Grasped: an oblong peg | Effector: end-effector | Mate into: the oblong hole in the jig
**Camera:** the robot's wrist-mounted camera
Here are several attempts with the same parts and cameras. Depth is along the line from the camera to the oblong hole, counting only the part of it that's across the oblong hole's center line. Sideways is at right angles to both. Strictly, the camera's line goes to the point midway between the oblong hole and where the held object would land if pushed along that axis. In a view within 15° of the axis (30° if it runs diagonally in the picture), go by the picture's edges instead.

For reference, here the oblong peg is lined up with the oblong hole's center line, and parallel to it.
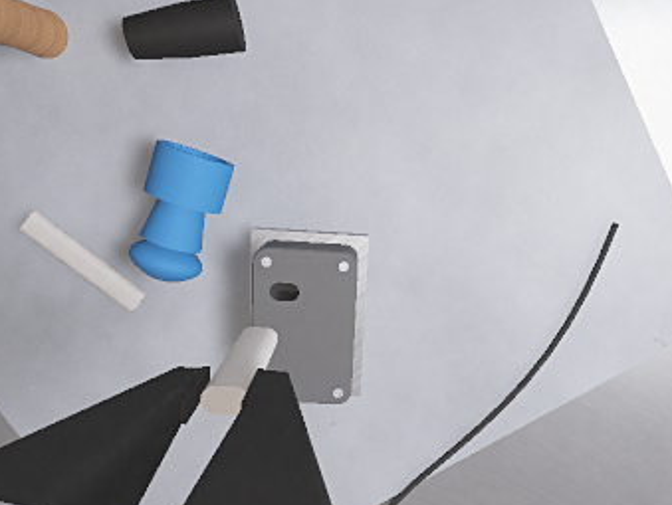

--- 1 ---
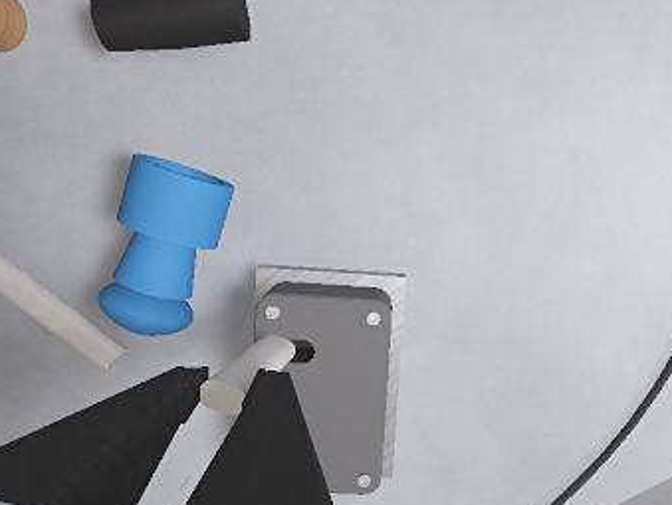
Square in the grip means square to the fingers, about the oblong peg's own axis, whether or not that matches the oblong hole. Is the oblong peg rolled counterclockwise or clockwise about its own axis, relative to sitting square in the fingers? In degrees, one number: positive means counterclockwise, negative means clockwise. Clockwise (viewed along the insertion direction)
-15
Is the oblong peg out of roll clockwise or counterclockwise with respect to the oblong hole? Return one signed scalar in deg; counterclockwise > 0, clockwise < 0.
-14
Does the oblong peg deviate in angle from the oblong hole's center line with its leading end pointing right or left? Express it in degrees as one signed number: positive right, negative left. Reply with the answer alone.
5
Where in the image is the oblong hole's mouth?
(295, 351)
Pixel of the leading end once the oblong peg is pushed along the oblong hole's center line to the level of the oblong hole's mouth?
(277, 347)
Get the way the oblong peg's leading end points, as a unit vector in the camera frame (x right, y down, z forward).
[0.02, -0.18, 0.98]

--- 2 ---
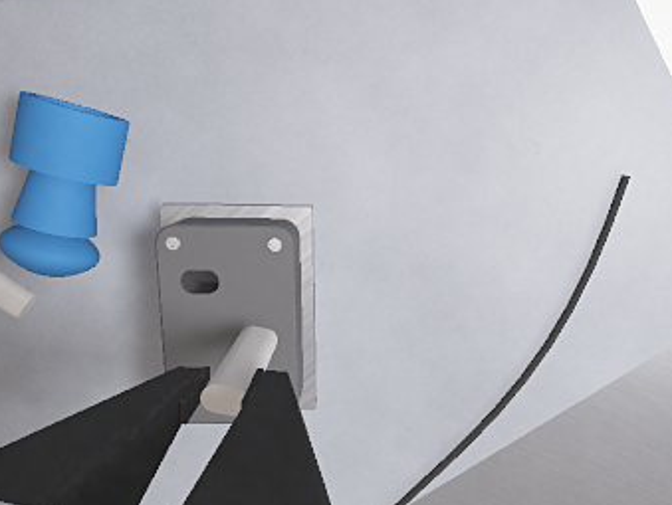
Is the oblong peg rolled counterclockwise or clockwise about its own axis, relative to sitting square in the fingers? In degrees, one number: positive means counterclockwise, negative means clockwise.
-10
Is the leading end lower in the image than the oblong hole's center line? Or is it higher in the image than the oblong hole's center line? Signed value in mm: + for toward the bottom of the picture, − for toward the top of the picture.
15
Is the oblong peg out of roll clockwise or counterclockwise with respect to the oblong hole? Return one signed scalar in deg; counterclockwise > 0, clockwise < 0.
-13
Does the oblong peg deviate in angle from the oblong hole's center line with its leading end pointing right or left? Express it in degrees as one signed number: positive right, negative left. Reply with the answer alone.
0
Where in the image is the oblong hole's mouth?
(200, 282)
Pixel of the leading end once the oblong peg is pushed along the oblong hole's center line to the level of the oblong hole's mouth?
(263, 330)
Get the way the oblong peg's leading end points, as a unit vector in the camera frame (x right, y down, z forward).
[-0.09, -0.25, 0.96]
